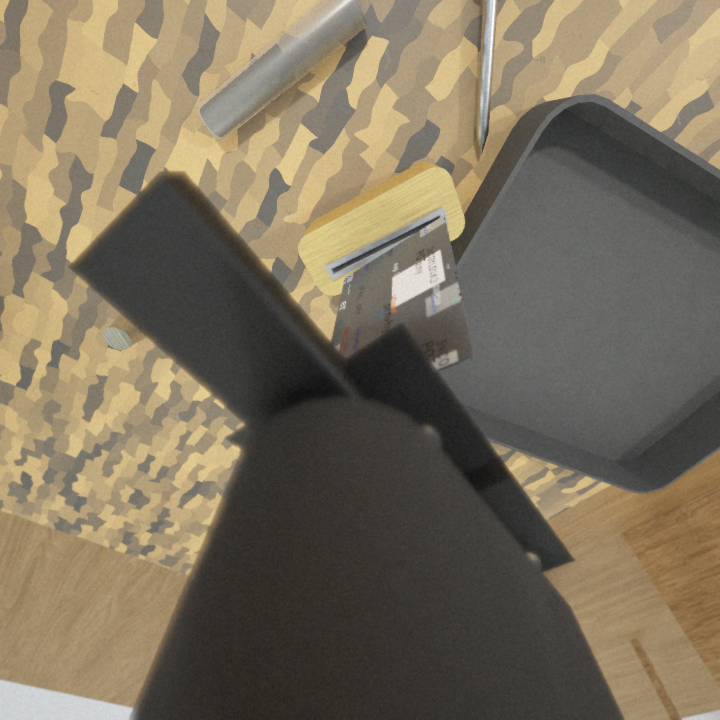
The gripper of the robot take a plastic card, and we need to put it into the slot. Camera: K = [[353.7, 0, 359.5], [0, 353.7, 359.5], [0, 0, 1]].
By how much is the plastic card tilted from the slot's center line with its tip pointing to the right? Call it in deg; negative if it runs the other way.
4

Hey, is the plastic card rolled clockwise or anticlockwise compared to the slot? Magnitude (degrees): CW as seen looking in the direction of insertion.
10° anticlockwise

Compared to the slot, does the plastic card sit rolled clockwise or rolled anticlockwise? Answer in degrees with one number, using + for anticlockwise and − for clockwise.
10

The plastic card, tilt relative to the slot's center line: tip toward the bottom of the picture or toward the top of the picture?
Up

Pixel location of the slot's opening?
(384, 245)

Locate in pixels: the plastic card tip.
(391, 249)

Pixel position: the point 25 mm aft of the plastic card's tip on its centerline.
(389, 278)

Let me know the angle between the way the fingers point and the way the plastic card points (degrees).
16

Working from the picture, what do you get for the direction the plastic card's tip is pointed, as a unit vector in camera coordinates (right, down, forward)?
[0.08, -0.70, 0.71]

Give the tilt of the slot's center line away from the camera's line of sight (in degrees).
15

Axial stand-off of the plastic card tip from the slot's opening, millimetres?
Hard to tell when looking along the axis: roughly 0 to 10 mm. A look from the side would settle it.

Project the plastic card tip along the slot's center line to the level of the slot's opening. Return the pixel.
(390, 246)
